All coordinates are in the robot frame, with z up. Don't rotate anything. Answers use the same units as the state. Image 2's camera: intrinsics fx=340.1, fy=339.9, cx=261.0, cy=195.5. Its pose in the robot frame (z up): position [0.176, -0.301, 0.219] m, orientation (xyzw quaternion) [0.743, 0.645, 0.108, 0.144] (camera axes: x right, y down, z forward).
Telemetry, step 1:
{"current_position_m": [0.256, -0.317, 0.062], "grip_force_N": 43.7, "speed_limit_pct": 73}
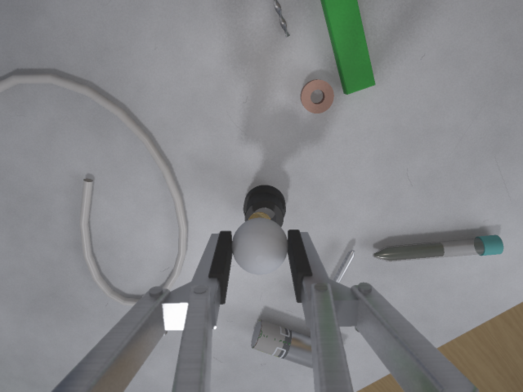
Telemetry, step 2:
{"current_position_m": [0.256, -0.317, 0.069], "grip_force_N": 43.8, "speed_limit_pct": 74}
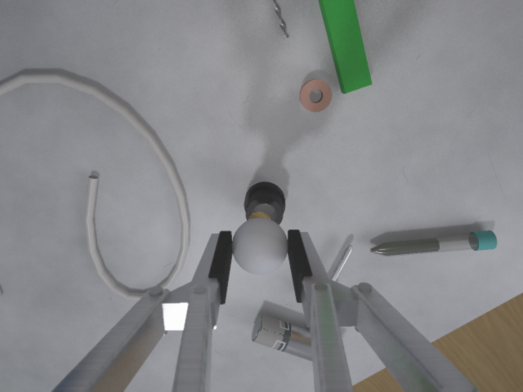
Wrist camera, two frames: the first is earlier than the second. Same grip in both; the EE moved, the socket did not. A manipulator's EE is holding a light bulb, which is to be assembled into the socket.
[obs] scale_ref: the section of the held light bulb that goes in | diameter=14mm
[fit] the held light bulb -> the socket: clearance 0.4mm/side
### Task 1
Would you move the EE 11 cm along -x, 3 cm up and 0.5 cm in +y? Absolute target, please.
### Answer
[0.146, -0.312, 0.099]
